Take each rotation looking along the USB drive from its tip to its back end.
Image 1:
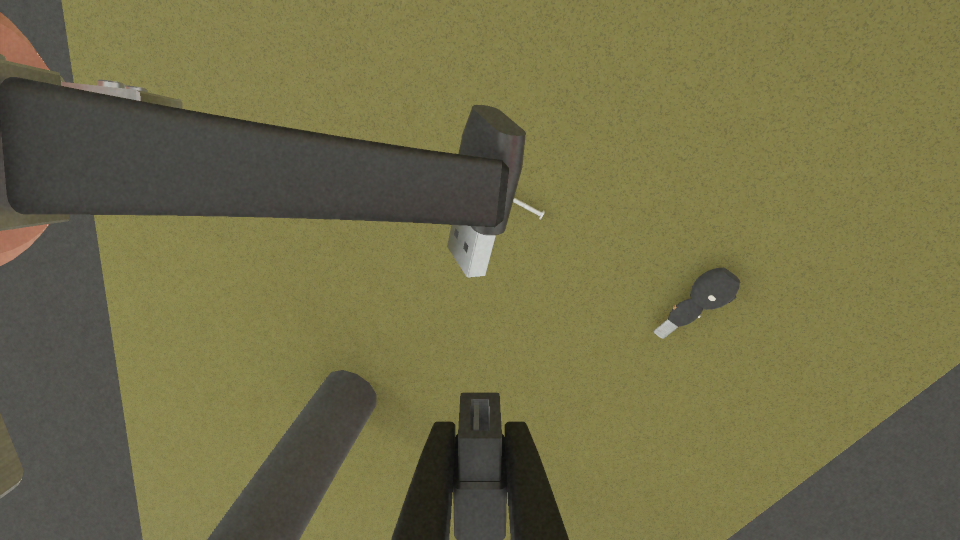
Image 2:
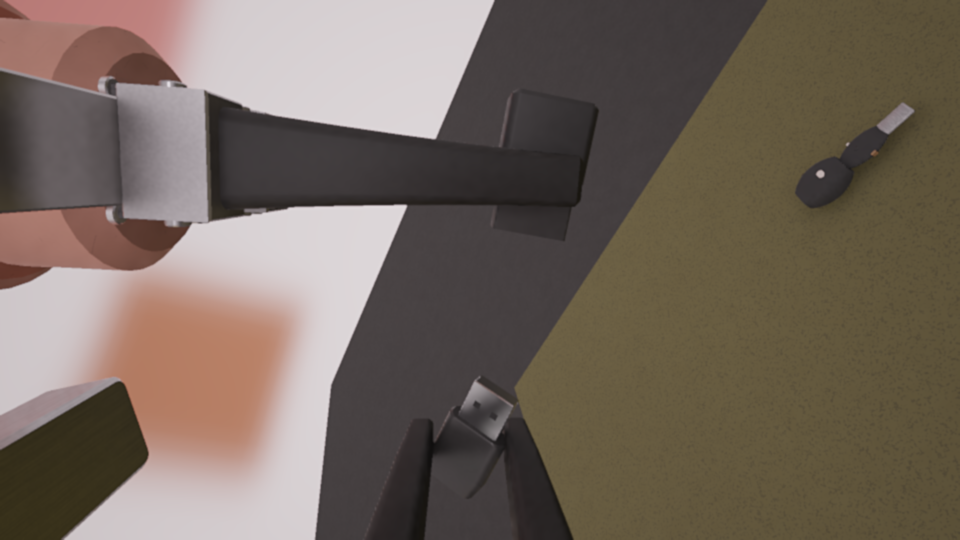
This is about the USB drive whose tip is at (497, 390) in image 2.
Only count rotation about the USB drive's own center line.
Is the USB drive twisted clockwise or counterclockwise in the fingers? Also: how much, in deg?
Clockwise, 28°

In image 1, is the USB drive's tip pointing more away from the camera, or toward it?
Away

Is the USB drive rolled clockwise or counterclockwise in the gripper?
Clockwise
